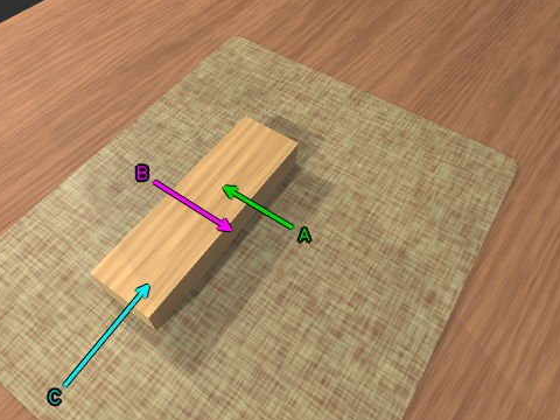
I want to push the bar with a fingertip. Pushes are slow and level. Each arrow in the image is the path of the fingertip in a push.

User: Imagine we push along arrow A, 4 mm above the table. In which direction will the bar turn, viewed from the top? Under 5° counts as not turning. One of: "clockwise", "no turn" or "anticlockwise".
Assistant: anticlockwise

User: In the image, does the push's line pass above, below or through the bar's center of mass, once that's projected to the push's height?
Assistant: Above it

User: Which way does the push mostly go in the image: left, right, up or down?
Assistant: left

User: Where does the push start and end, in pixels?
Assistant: From (291, 227) to (225, 187)
